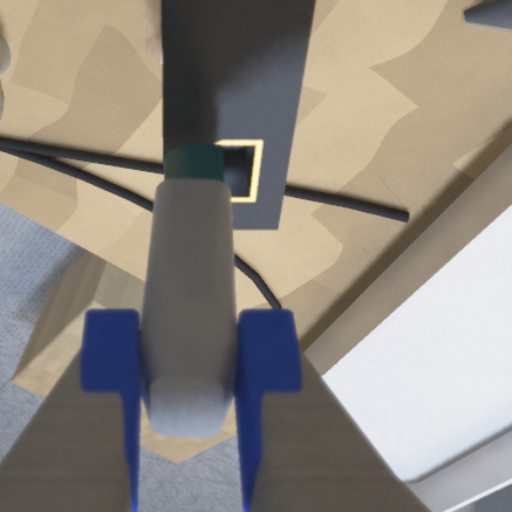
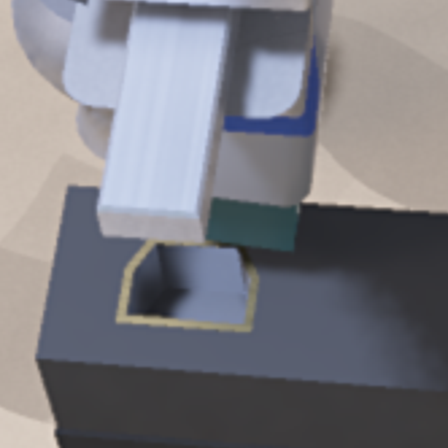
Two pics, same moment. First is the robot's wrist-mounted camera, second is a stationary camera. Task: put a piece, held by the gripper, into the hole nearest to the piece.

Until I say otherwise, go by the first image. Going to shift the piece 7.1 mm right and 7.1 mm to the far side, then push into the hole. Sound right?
Not yet. Swing the piece's back end 2° right and 7° to the far side, pivoting on its tip. Then make that move, and push it straight in.
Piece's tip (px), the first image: (193, 174)
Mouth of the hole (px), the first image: (227, 172)
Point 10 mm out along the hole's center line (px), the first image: (230, 205)
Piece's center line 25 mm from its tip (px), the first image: (190, 263)
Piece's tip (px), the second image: (239, 210)
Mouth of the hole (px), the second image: (190, 282)
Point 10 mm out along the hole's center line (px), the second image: (183, 247)
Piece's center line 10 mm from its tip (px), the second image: (242, 170)
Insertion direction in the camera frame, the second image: [0.08, 0.51, 0.85]
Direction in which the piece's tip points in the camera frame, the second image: [-0.04, 0.55, 0.84]
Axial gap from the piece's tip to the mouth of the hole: 7.3 mm
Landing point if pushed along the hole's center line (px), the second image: (244, 236)
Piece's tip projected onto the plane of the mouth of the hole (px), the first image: (192, 150)

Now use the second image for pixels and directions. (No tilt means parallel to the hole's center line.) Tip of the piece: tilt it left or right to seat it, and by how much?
Right by 7°

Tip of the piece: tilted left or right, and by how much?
Left by 7°
